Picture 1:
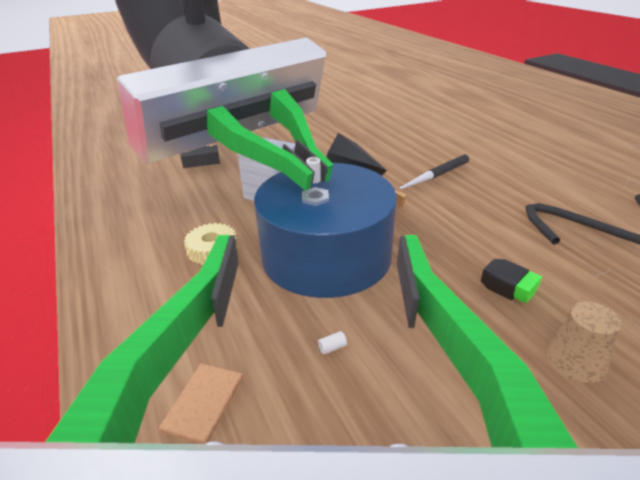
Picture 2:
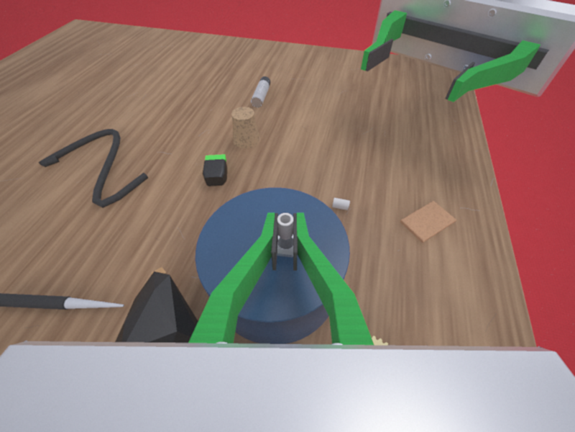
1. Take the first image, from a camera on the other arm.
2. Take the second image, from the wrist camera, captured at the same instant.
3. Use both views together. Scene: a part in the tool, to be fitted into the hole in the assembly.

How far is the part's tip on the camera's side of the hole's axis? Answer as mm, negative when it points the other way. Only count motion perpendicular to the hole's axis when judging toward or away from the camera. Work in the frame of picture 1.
-0.5
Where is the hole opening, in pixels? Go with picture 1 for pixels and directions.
[315, 194]
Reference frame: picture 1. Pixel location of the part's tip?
[314, 180]
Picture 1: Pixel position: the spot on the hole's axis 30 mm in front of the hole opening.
[313, 152]
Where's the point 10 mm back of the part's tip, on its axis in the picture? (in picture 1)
[313, 165]
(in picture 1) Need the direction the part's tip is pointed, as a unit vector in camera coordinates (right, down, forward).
[0.03, 0.82, 0.58]
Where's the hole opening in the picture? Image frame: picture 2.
[285, 241]
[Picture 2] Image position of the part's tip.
[285, 233]
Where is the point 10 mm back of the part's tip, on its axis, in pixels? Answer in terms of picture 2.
[285, 223]
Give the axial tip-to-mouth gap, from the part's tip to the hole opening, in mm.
10.5
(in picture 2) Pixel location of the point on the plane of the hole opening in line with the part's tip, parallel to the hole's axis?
[285, 242]
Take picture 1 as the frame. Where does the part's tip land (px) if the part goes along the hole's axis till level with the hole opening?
[314, 194]
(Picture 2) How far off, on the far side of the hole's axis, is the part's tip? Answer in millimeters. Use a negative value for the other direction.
-0.7
